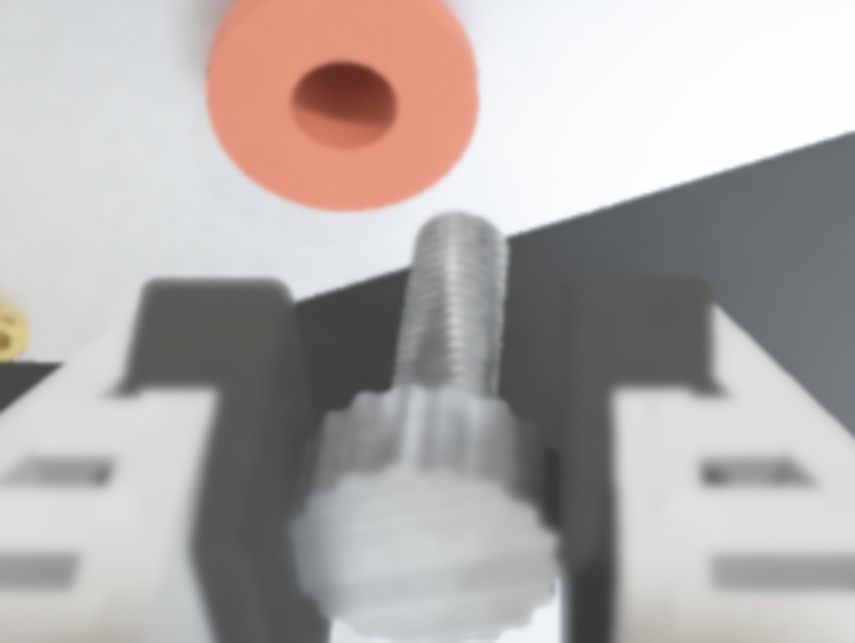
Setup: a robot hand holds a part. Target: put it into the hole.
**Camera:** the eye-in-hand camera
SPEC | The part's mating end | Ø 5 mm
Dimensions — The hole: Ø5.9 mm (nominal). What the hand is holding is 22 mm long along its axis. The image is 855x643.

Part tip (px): (461, 245)
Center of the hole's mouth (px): (344, 106)
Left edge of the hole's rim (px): (290, 107)
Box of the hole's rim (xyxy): [290, 60, 398, 149]
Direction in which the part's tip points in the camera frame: [0.04, -0.75, 0.66]
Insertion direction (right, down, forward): [-0.08, -0.79, 0.61]
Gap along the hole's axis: 9.8 mm
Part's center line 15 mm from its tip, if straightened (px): (478, 462)
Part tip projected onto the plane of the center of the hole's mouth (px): (451, 128)

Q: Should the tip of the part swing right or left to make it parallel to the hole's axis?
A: Left

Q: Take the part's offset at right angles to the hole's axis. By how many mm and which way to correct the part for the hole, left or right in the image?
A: 5.9 mm left

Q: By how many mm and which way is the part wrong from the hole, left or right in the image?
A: 5.9 mm right

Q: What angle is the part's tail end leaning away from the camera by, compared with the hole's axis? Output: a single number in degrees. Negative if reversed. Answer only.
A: -3.7

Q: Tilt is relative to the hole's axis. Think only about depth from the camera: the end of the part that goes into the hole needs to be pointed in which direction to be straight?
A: Toward the camera

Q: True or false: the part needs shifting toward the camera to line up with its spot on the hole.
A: True

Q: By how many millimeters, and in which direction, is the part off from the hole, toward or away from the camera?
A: 1.7 mm away from the camera
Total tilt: 8.1 degrees
